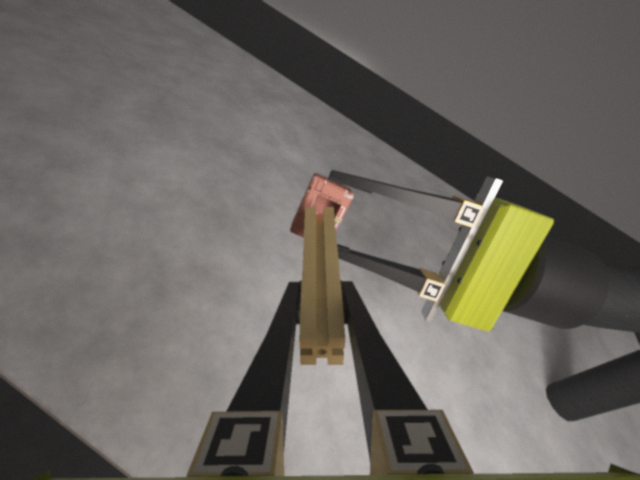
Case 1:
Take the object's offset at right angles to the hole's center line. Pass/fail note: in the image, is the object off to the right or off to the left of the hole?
Off to the left

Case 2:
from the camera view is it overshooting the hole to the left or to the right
to the left

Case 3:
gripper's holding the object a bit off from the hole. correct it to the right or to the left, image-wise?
to the right

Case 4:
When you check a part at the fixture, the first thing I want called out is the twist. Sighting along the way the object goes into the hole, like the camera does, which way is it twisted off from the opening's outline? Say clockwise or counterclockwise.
counterclockwise

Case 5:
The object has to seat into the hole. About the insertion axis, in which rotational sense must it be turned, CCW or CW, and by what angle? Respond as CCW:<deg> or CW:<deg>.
CW:24

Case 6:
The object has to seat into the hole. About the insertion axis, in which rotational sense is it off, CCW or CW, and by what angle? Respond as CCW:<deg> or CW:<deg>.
CCW:24

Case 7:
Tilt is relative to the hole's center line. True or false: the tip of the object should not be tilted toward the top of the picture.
True

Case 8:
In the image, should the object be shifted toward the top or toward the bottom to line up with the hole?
Toward the top

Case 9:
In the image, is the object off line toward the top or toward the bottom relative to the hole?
Toward the bottom
